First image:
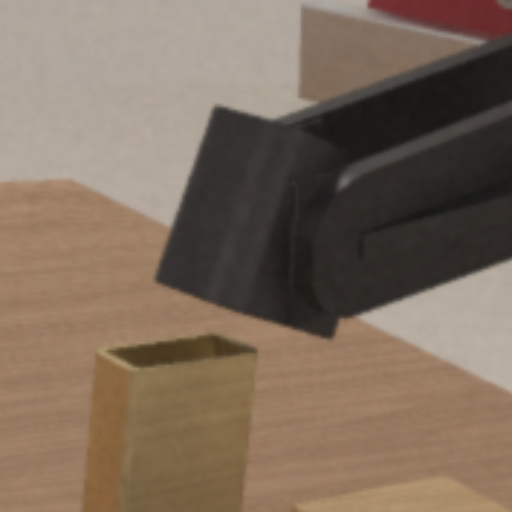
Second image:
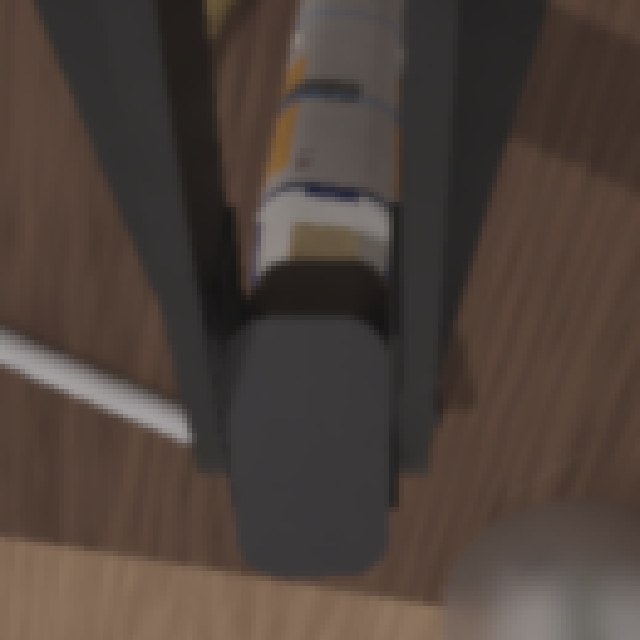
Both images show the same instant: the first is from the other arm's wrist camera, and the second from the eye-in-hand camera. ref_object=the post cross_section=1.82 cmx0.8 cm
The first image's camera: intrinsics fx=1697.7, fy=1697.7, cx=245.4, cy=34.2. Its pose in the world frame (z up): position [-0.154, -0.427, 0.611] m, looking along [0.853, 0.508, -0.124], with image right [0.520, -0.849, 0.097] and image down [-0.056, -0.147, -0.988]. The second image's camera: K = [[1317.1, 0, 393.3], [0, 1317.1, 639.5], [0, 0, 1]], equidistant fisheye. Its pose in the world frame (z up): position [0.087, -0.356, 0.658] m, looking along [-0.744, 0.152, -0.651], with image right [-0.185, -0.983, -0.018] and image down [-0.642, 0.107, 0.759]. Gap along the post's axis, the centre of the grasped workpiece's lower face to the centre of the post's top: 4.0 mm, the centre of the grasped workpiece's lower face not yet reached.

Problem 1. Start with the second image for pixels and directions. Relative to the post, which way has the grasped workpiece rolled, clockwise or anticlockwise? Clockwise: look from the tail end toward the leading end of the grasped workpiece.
Anticlockwise
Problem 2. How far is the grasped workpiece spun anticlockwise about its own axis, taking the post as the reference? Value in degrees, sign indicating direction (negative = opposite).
+9.3
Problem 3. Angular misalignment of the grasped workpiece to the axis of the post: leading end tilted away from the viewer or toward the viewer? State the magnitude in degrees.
19.3° away
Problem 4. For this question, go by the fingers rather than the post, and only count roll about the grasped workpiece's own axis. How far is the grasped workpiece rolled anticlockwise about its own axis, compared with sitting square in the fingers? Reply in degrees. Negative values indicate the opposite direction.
0.0
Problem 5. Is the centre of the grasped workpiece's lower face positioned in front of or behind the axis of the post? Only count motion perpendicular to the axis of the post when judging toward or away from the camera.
In front
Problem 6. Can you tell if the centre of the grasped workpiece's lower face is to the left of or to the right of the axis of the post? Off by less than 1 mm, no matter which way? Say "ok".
Right
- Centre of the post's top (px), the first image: (178, 350)
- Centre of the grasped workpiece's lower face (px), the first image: (244, 311)
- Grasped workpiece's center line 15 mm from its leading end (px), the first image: (286, 188)
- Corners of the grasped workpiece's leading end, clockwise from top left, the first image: (139, 276), (261, 313), (344, 344), (225, 309)
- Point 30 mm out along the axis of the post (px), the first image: (203, 89)
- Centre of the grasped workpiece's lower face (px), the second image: (322, 372)
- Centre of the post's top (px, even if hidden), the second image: (304, 410)
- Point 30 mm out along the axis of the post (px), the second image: (282, 626)
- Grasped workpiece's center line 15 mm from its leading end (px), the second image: (313, 426)
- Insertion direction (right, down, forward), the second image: [0.02, -0.76, 0.65]
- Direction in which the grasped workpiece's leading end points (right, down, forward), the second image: [0.00, -0.50, 0.87]
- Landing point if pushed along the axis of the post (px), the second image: (324, 348)
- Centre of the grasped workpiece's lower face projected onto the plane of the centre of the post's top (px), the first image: (241, 344)
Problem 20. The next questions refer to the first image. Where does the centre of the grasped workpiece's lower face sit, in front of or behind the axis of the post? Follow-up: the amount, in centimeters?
0.44 cm behind
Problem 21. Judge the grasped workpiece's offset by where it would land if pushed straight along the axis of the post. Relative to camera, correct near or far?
Near
